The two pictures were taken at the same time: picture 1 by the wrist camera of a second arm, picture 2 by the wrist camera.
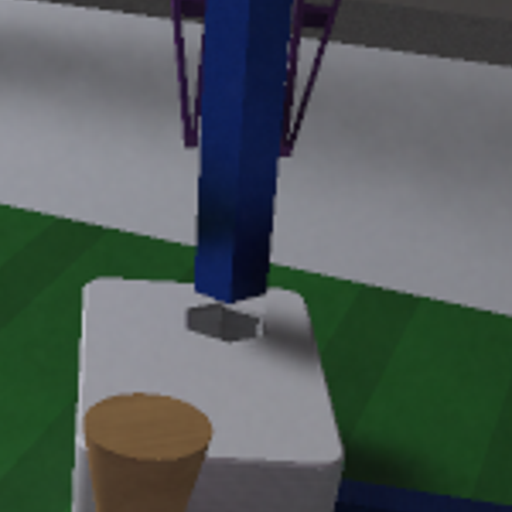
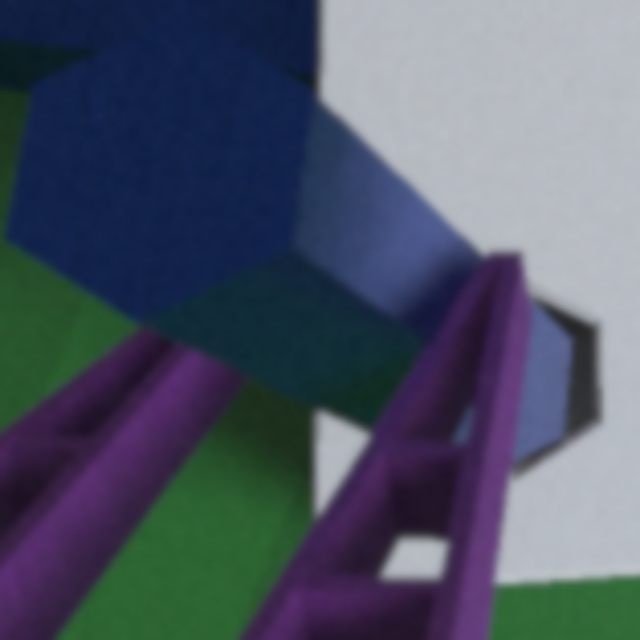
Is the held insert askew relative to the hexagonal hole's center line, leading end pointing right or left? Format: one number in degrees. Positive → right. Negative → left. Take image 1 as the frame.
+4
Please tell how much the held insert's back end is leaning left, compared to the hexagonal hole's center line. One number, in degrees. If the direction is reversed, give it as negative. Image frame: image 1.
+4
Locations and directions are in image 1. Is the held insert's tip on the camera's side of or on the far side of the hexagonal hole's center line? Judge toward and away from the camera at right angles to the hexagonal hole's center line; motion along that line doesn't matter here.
far side
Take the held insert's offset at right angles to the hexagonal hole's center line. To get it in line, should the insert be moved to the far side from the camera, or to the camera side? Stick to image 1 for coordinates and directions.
To the camera side, 2 mm.
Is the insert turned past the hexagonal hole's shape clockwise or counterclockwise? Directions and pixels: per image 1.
clockwise
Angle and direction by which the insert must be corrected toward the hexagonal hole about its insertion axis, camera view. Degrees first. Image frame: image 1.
5° counterclockwise
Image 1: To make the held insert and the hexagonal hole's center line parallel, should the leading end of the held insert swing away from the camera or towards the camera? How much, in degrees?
6° towards
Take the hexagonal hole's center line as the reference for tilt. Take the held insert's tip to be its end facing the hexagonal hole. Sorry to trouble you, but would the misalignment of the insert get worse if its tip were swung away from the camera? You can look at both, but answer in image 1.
Yes
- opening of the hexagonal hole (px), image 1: (225, 321)
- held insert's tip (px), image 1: (230, 282)
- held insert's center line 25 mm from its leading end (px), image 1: (237, 184)
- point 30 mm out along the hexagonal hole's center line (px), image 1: (242, 203)
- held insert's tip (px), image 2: (482, 385)
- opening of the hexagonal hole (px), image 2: (511, 376)
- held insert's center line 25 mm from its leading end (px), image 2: (415, 339)
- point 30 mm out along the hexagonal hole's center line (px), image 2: (413, 354)
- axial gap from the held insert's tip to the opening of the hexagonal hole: 10 mm
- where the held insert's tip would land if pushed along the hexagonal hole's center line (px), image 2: (510, 391)
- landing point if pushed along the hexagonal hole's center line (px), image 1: (225, 318)
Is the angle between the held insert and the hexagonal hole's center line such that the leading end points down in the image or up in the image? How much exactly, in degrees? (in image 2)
7° down
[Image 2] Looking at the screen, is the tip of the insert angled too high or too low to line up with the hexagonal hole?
Too low
